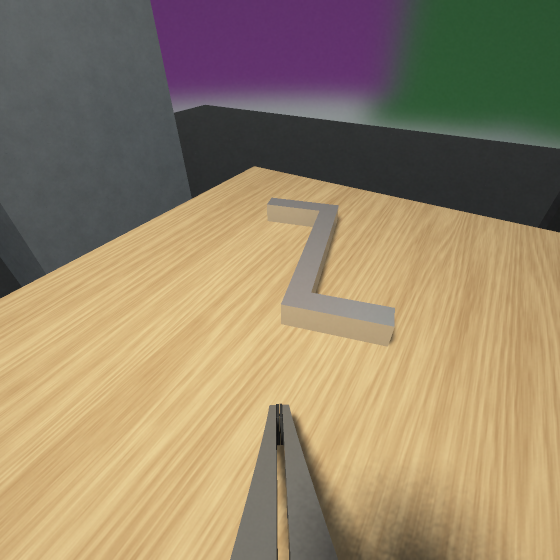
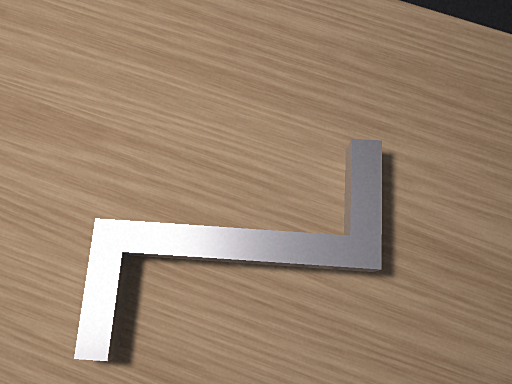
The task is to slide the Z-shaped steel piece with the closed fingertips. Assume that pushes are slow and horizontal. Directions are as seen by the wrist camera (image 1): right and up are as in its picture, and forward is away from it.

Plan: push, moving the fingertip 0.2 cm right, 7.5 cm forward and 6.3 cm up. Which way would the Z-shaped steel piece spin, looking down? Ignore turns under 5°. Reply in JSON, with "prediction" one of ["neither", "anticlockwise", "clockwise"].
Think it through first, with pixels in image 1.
The push goes from [279, 416] to [282, 281].
In image 1, it goes mostly up.
The center of mass is at [315, 253].
The push's line passes left of the center of mass.
Pushing up, left of the center of mass, turns it clockwise.
Answer: {"prediction": "clockwise"}

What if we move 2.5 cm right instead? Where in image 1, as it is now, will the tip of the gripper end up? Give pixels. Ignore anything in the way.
[333, 416]

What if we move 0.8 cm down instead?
[279, 433]

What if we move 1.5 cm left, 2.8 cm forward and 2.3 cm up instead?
[252, 352]

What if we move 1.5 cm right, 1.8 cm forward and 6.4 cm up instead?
[308, 279]
